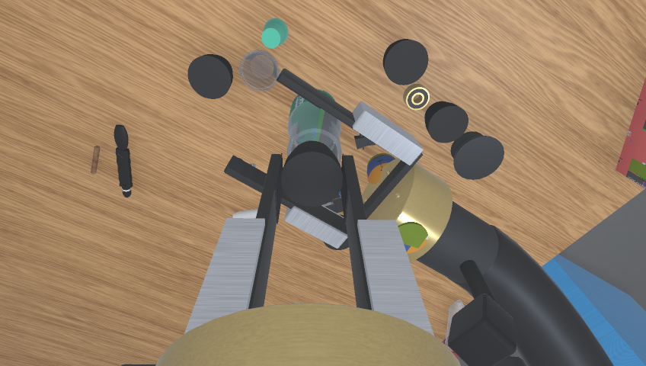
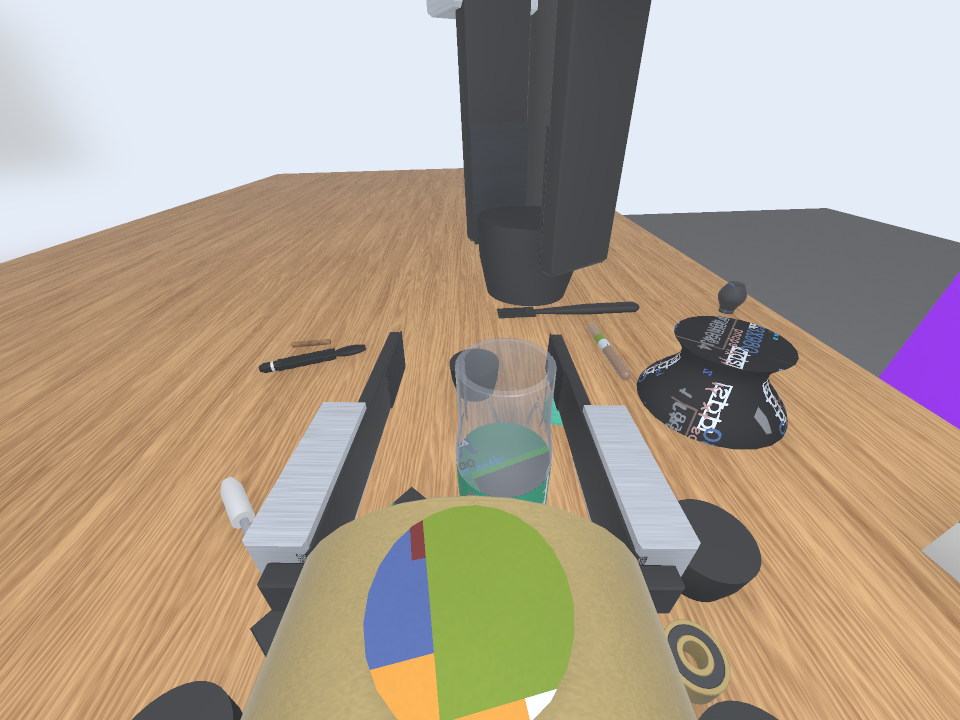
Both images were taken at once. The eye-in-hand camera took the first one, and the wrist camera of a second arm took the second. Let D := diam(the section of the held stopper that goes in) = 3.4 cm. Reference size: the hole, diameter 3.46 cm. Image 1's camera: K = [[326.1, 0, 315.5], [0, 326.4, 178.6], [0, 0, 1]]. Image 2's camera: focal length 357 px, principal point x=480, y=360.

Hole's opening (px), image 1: x=314, y=154
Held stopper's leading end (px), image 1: x=312, y=161
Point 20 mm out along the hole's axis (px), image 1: x=314, y=167
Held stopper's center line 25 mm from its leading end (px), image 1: x=311, y=179
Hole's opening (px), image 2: x=505, y=363
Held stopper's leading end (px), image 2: x=525, y=290
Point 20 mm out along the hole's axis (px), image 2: x=506, y=318
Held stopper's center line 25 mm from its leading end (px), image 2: x=531, y=218
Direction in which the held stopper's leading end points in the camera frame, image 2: [-0.01, 0.83, 0.55]
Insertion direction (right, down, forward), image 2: [0.02, 0.82, 0.57]
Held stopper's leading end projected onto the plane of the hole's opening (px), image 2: x=521, y=354
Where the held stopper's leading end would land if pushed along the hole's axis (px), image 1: x=312, y=142
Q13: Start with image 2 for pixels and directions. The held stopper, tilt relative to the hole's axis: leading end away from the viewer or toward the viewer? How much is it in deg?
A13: Toward, 1.3°
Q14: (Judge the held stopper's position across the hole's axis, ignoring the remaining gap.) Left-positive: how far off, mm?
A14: -6.6 mm
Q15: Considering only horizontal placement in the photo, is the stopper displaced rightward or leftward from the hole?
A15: It's displaced rightward.
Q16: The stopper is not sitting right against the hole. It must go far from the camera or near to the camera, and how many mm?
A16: Near to the camera, by 7.0 mm.
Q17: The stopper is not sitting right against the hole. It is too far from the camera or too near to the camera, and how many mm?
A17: Too far from the camera, by 7.0 mm.
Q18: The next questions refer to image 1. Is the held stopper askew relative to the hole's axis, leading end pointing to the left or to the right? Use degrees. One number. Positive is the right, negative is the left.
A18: -0.1
